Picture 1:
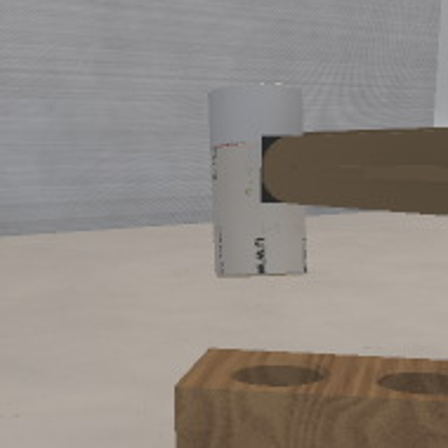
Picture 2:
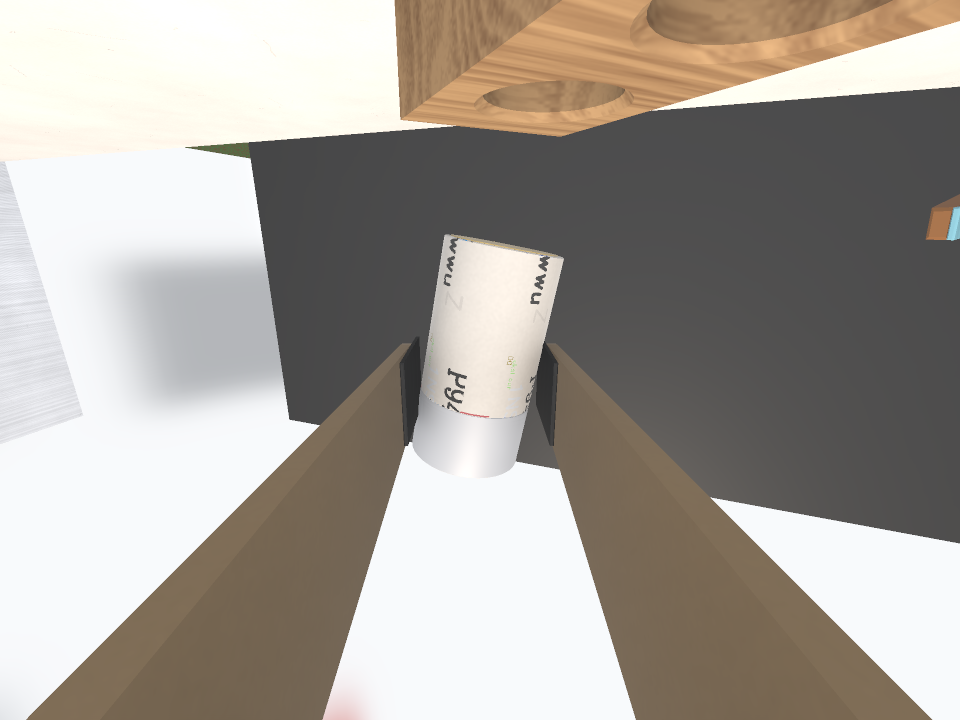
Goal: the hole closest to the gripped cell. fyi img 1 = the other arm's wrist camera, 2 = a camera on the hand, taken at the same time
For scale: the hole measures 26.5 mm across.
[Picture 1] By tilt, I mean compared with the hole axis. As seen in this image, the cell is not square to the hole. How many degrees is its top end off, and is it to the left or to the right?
2.5 degrees, to the left

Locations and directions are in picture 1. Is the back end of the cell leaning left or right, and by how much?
Left, 2.5°

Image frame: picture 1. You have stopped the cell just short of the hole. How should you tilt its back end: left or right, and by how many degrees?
Right, 2.5°

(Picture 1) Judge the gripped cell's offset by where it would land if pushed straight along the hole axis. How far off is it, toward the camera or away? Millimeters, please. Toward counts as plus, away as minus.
-7.4 mm

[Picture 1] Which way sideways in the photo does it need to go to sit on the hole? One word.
right

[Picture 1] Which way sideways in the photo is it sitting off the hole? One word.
left

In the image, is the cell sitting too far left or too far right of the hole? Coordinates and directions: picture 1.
Left

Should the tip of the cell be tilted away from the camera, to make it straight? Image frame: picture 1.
Yes

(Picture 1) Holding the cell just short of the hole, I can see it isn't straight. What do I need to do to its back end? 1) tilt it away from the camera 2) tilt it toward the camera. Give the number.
2
